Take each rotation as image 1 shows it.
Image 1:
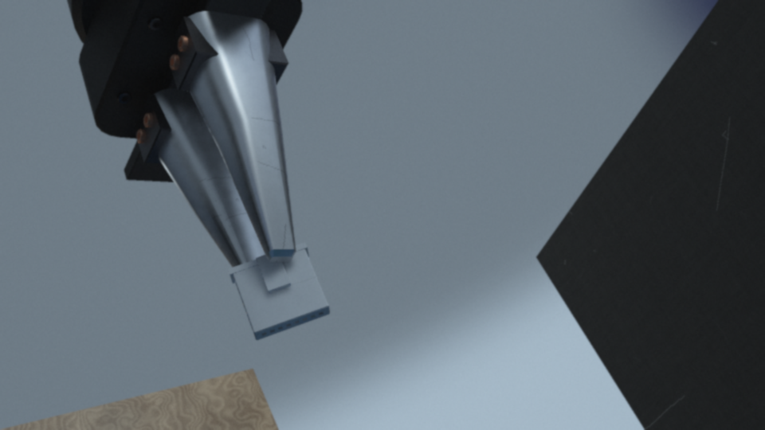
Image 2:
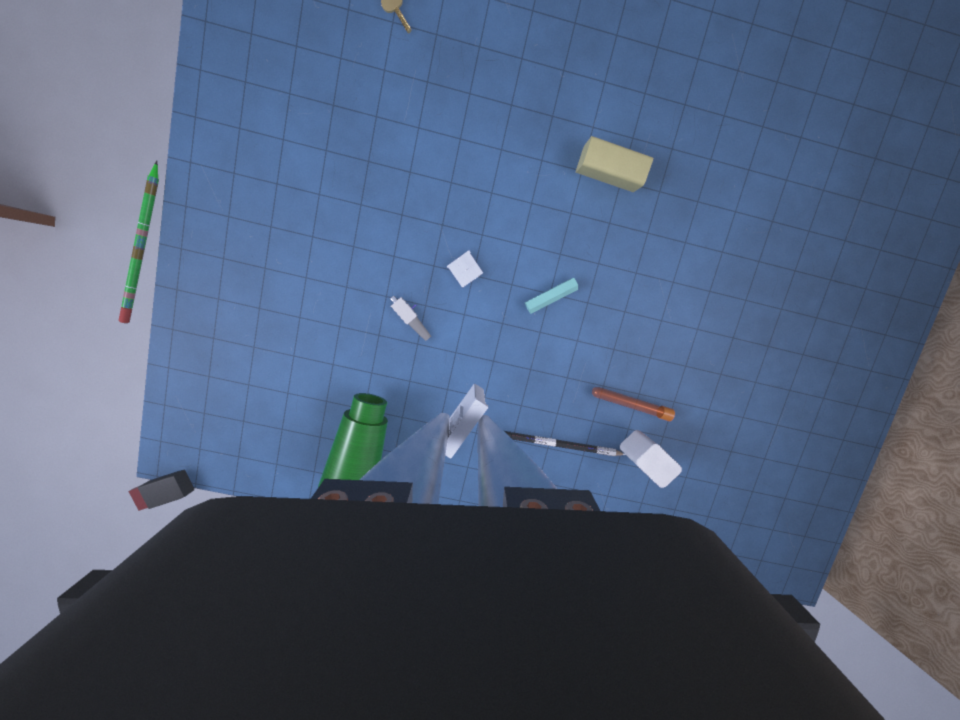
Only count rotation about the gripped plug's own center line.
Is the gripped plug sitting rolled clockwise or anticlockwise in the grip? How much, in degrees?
Anticlockwise, 31°
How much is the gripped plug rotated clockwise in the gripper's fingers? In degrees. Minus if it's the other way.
-31
